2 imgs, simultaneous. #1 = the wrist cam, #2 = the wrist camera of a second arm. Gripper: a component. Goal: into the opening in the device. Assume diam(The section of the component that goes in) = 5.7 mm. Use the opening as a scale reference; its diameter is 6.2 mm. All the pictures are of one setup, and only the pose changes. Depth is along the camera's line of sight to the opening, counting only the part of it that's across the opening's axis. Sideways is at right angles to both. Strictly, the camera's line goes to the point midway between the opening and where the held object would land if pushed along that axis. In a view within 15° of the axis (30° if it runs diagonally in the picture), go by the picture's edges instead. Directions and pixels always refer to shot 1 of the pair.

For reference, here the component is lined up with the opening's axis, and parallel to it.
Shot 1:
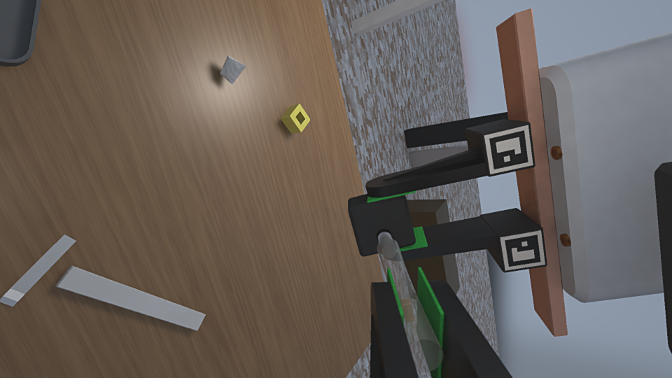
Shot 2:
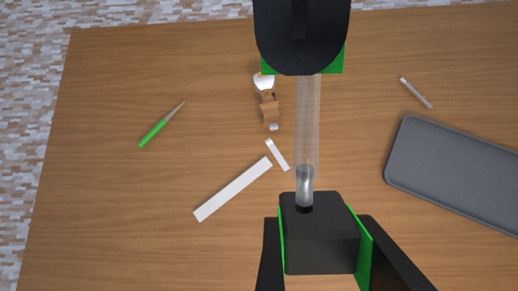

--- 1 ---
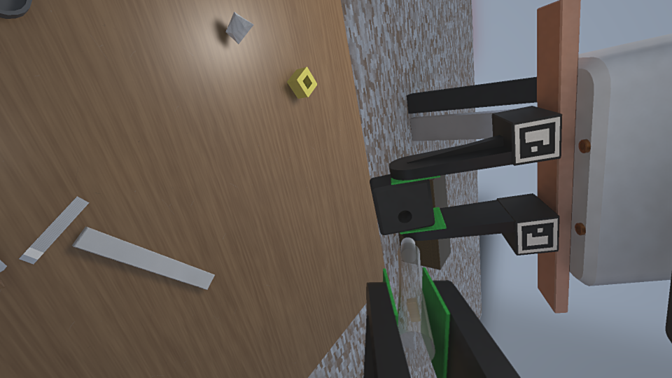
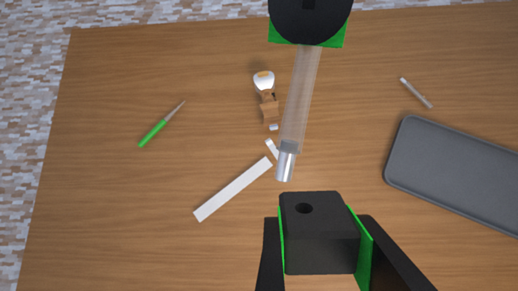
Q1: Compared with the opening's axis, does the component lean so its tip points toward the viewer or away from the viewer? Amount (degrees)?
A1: away, 13 degrees
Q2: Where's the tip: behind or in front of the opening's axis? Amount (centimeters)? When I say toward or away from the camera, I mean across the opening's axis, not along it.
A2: behind, 0.7 cm
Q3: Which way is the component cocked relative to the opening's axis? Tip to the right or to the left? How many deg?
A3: right, 6 degrees
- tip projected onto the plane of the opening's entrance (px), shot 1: (403, 231)
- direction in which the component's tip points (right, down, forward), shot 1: [0.19, -0.18, 0.97]

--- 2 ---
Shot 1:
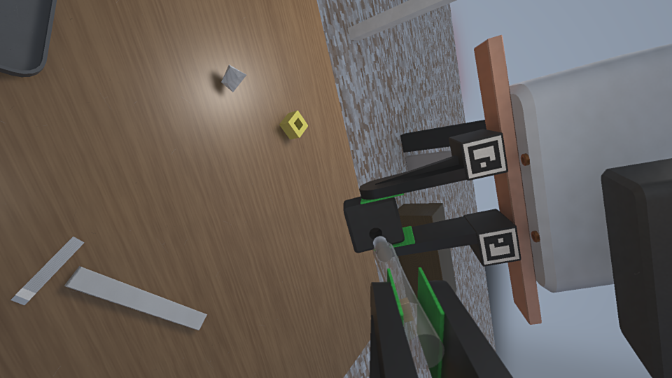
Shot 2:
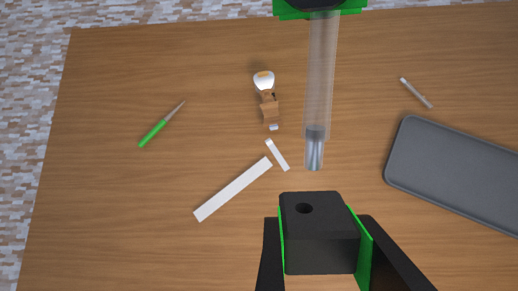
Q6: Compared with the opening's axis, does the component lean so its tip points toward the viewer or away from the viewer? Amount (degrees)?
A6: away, 1 degree
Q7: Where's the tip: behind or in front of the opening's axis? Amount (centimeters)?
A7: in front, 0.2 cm
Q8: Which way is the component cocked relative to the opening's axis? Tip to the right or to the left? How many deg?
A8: left, 2 degrees
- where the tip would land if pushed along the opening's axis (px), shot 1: (375, 229)
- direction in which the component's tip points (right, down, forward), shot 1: [-0.02, -0.19, 0.98]

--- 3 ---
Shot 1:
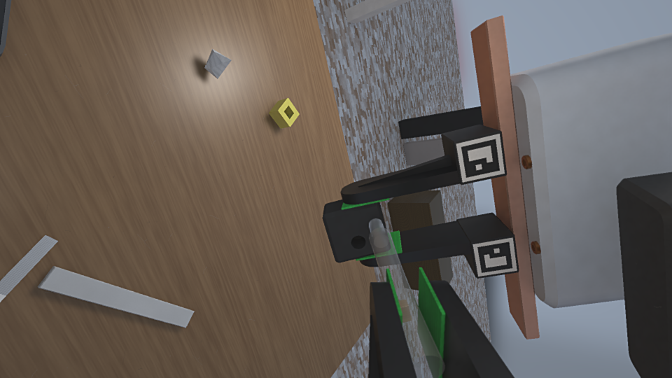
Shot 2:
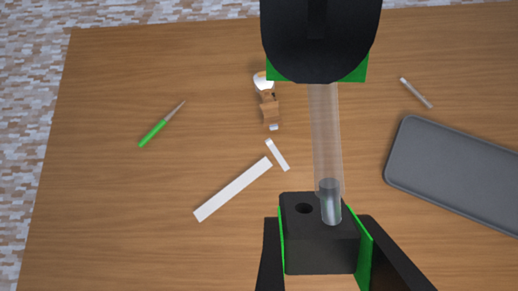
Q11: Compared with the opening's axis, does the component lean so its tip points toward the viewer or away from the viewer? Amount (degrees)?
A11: toward, 7 degrees
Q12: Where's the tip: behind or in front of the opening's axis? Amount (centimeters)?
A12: in front, 0.7 cm
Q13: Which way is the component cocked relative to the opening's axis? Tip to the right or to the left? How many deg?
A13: left, 2 degrees
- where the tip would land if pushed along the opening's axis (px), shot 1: (374, 222)
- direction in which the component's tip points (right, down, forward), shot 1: [-0.06, -0.38, 0.92]
